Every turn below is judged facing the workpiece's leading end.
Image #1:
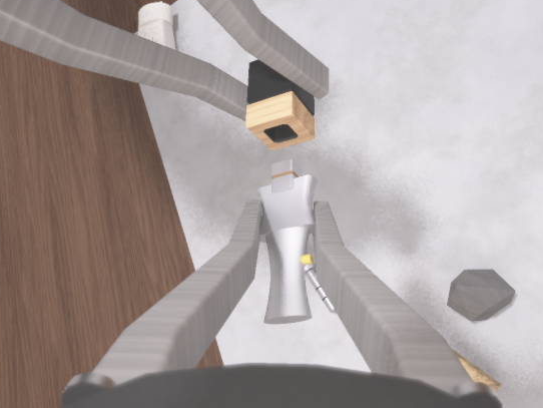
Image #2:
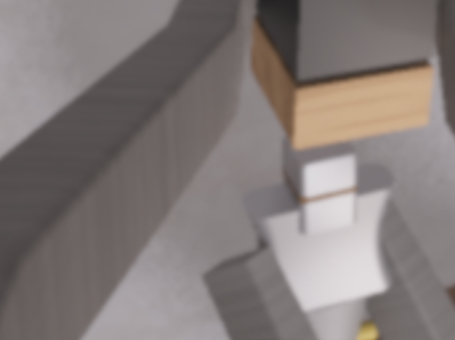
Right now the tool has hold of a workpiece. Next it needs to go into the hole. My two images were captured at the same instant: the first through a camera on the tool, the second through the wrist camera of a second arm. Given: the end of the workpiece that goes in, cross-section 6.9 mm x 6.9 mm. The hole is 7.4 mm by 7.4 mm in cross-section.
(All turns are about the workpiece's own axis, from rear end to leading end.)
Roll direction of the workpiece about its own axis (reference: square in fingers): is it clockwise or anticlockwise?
Clockwise
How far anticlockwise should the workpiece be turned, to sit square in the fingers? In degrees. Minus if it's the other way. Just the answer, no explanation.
28
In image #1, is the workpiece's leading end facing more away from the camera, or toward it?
Away
